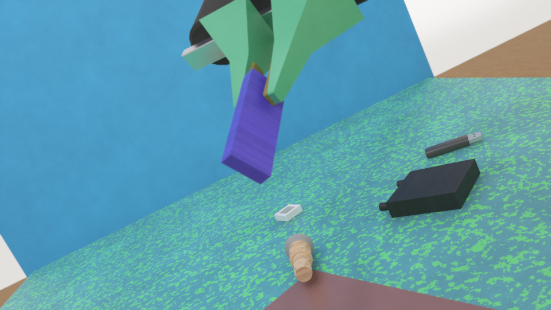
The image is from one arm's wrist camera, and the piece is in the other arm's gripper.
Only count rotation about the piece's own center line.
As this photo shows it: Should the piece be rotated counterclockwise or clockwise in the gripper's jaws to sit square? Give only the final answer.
clockwise

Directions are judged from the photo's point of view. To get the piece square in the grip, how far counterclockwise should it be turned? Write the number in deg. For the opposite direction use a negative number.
-20
